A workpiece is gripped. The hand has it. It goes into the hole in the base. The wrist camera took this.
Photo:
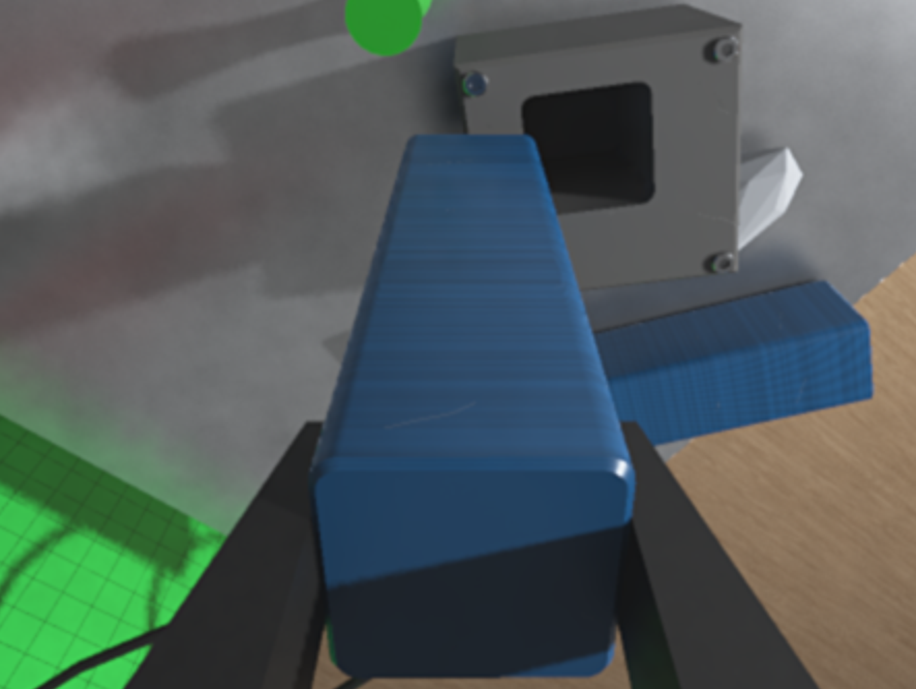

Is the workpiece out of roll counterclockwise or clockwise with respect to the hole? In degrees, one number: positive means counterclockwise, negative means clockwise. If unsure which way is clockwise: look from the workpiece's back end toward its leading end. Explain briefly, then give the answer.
Across its leading end, its midline runs from x=411, y=194 to x=529, y=194
Matched to the hole, that would run from x=412, y=201 to x=529, y=186
So it's rolled about 8° clockwise
Answer: -8

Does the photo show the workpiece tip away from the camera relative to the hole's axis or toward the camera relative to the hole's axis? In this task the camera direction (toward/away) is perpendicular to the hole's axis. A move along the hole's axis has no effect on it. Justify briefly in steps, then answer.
Leading end at x=470, y=194, hole at x=589, y=151
Gap along the axis ≈ 2.4 mm
Pushed straight in, it lands at x=470, y=191
Its miss has a component of 9.3 px away from the camera
Scale that way ≈ 3.19 px/mm
Offset = 9.3 / 3.19 = 2.9 mm
Answer: away

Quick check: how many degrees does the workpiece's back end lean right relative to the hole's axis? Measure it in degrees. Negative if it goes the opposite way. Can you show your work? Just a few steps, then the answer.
Leading end at x=470, y=194
50 mm back along its center line: x=470, y=270
If it were straight, that would be at x=470, y=270
The difference has a component of 0.0 px left
At about 4.31 px/mm, that's 0.0 / 4.31 = 0.0 mm
Its back end leans asin(0.0 / 50) = 0° that way
Answer: 0

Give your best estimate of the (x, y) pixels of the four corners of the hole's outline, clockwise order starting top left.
x=519, y=97, x=651, y=79, x=655, y=202, x=532, y=218

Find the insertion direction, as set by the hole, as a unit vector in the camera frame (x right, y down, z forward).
[0.00, -0.41, 0.91]

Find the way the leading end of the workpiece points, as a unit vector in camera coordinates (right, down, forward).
[0.00, -0.41, 0.91]

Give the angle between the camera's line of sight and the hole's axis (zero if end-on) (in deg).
20°

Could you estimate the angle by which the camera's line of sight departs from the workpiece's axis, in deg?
21°

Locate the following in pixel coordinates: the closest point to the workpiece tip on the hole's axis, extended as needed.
x=590, y=154
